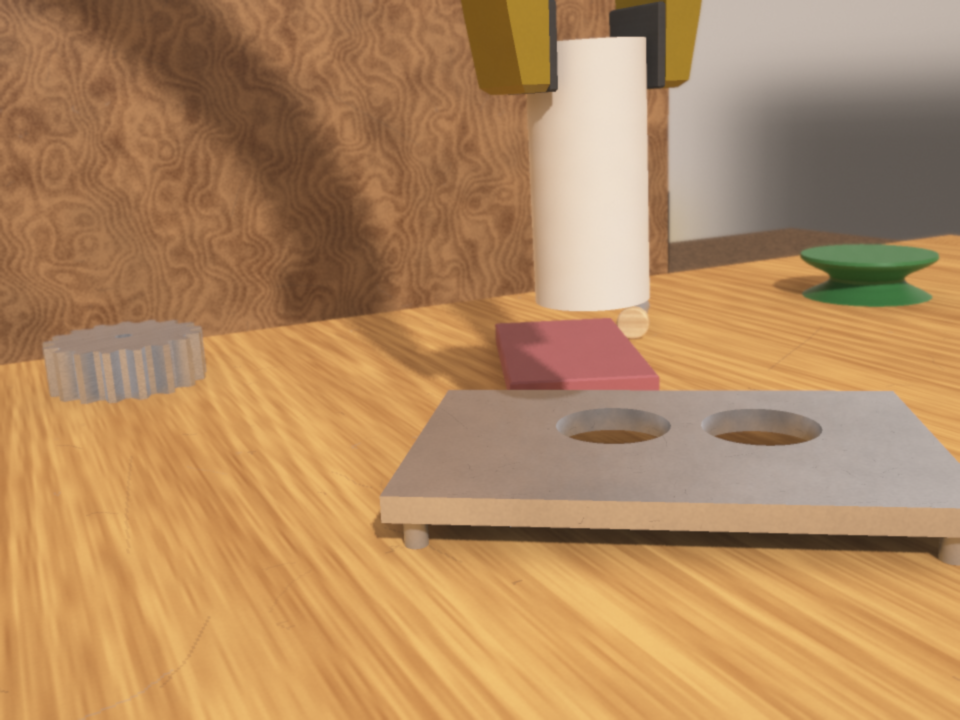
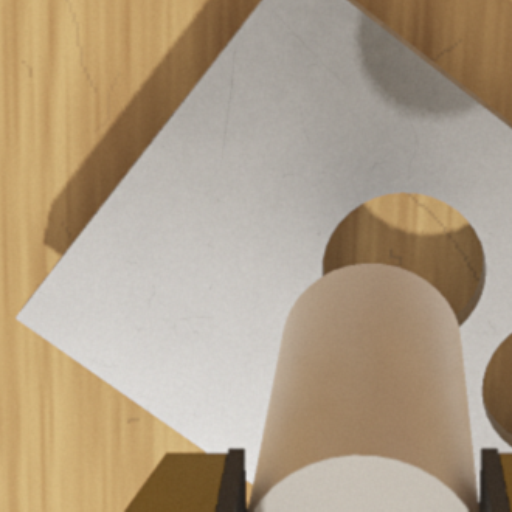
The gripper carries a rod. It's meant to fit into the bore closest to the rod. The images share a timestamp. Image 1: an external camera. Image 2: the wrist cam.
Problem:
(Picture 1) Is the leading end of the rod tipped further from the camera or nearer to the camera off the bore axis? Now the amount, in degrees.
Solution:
1° further

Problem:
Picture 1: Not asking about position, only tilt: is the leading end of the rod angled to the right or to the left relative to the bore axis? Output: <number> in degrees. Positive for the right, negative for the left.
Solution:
+1

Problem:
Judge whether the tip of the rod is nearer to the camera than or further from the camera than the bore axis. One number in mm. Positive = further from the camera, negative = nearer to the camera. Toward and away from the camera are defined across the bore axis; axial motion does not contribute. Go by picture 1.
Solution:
-3.1

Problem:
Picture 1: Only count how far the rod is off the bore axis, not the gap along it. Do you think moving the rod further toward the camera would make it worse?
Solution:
Yes

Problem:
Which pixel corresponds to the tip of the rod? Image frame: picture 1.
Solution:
(592, 298)

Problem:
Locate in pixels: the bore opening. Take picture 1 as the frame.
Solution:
(612, 425)

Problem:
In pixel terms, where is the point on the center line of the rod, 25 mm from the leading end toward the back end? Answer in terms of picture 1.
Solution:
(588, 185)

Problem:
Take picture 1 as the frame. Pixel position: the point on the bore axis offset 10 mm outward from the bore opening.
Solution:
(612, 383)

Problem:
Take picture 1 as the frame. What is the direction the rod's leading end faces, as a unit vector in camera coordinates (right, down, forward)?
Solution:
[0.06, 0.96, 0.26]

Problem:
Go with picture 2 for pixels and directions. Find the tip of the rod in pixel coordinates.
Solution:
(371, 348)

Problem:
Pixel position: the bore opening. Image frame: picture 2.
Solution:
(404, 271)

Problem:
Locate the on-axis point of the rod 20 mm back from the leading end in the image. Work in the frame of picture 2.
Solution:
(368, 413)

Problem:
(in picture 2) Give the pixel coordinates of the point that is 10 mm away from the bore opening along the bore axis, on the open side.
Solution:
(405, 294)

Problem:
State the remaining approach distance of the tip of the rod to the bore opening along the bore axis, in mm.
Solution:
30.7 mm

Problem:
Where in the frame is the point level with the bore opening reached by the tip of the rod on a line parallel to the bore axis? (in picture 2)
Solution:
(370, 270)

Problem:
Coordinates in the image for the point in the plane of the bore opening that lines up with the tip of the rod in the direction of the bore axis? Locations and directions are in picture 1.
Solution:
(593, 429)

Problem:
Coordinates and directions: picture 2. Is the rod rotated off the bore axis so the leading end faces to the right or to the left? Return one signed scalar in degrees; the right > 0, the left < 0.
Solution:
+1
